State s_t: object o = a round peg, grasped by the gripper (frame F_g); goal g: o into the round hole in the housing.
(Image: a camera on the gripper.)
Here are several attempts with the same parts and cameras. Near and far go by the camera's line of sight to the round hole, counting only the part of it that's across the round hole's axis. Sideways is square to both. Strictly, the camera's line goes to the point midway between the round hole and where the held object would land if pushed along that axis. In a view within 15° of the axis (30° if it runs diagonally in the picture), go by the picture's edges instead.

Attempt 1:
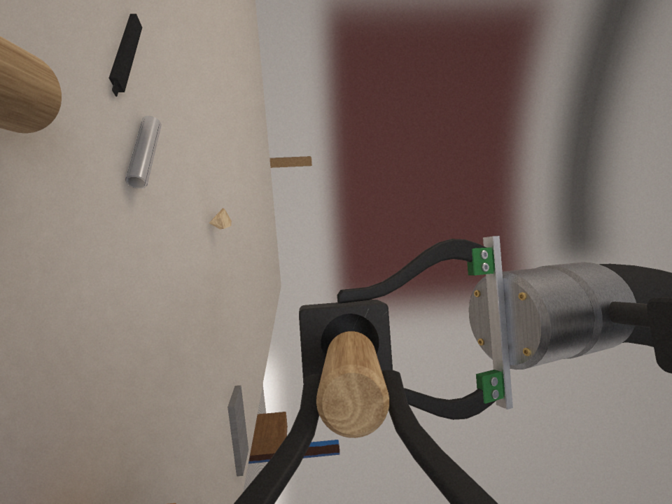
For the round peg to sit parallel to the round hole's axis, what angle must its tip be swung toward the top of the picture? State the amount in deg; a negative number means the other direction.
0

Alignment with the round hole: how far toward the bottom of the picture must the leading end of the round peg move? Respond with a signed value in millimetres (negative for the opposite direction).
-5.2

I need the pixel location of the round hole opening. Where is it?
(350, 343)

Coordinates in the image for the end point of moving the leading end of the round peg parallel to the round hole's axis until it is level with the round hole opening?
(350, 353)

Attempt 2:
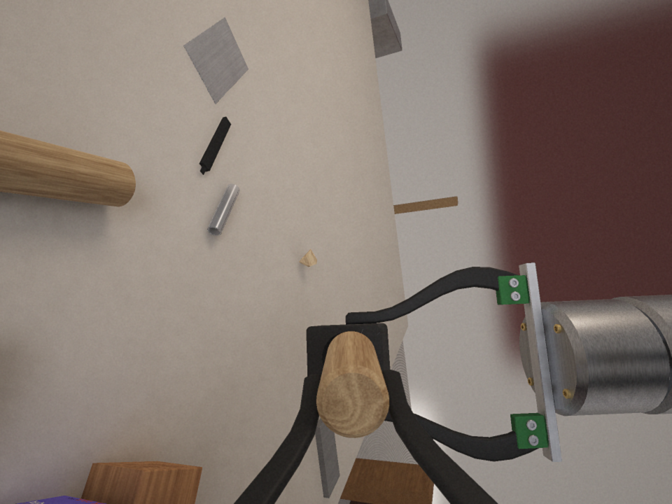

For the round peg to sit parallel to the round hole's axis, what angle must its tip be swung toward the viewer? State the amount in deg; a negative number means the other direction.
13

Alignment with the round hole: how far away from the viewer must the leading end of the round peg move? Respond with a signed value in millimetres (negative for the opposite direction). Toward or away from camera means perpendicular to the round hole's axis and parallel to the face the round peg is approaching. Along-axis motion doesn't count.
11.2

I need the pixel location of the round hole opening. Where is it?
(346, 359)

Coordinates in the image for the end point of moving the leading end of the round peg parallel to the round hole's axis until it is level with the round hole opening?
(363, 349)

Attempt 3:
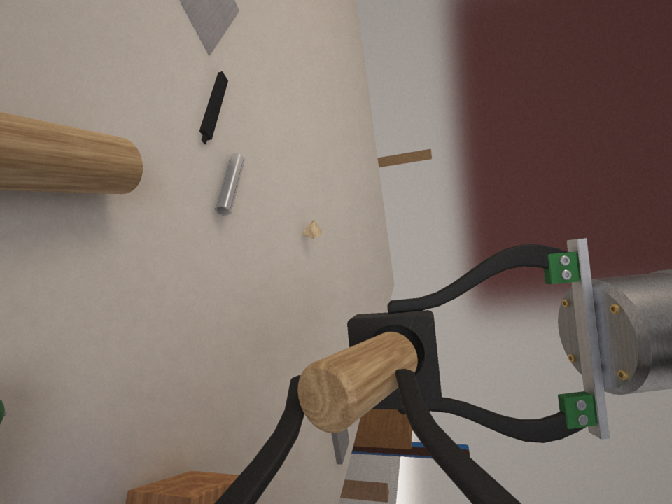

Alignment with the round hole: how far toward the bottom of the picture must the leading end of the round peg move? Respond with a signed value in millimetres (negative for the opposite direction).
2.1

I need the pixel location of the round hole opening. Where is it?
(395, 353)

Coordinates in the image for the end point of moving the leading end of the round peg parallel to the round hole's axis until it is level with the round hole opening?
(397, 349)

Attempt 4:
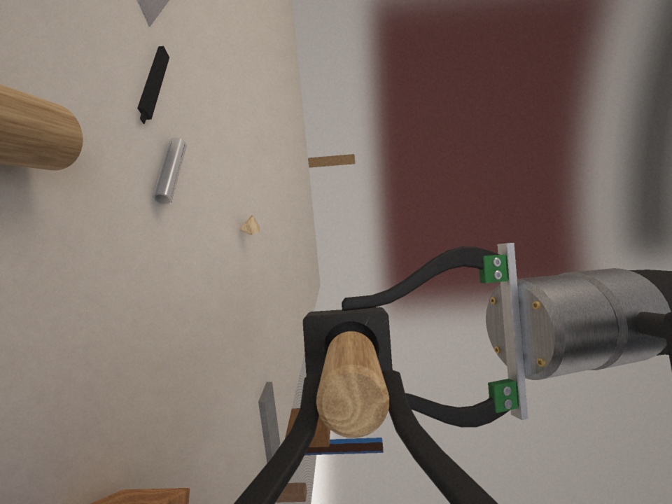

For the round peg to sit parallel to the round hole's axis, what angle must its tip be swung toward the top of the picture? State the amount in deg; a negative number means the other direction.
0

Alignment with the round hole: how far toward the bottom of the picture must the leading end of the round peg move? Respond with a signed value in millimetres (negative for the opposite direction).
0.0

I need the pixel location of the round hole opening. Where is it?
(351, 349)

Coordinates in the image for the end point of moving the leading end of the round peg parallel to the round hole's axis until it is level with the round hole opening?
(351, 349)

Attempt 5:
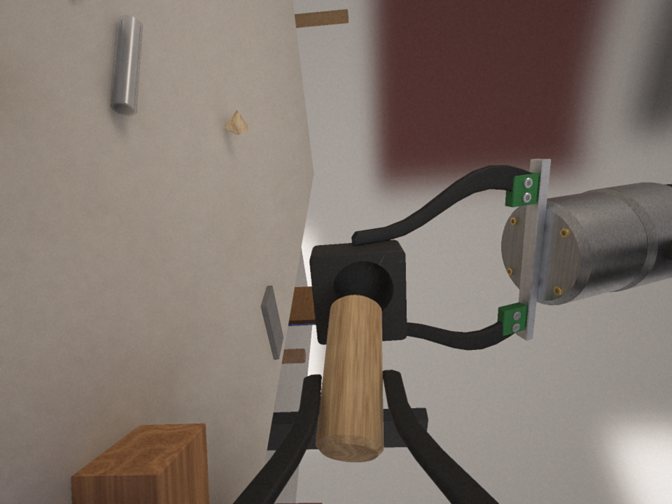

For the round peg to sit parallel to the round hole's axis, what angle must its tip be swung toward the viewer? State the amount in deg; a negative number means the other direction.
-27

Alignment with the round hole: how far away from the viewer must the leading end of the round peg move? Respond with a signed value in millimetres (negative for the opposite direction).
-5.4

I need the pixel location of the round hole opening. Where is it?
(363, 290)

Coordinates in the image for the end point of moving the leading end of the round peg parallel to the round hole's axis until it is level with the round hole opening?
(355, 301)

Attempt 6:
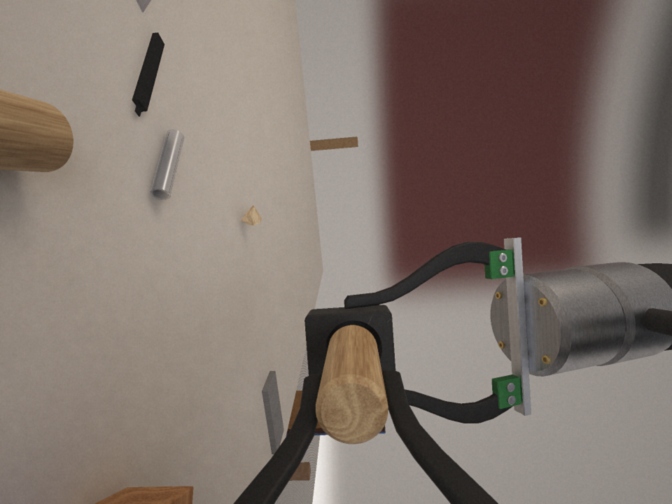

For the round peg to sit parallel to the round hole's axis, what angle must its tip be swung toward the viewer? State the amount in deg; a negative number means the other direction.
-3

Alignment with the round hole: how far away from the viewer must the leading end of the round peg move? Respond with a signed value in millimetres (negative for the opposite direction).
2.9

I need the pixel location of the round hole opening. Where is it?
(353, 348)

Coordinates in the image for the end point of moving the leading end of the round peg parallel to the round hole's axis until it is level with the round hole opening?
(352, 343)

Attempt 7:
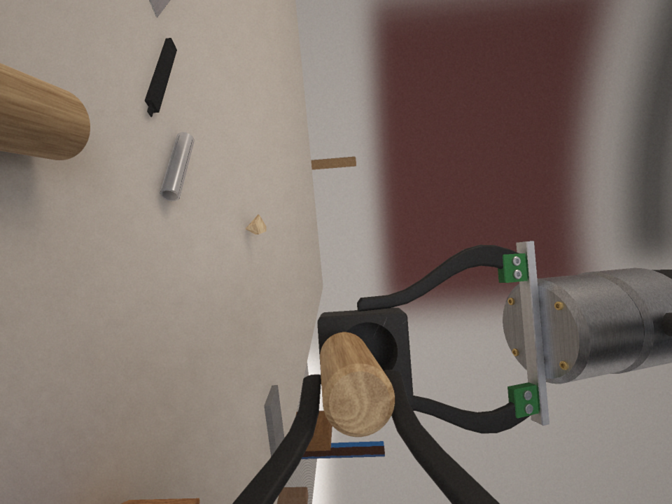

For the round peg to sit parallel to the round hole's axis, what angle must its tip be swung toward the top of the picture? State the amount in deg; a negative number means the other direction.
0

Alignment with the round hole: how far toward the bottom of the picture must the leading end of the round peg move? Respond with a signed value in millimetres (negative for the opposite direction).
-1.4

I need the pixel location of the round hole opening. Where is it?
(368, 351)

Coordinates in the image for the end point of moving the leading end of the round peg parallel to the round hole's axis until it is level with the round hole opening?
(343, 354)

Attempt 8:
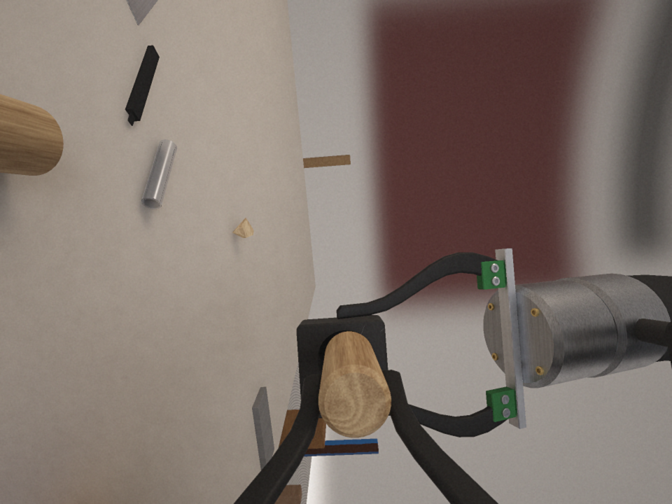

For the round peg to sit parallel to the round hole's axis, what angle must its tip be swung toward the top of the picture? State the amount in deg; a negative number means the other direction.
0

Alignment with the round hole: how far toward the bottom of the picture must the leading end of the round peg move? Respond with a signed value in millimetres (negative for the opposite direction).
3.6

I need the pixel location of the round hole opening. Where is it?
(346, 359)

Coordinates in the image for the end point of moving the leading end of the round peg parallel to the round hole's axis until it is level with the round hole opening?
(348, 352)
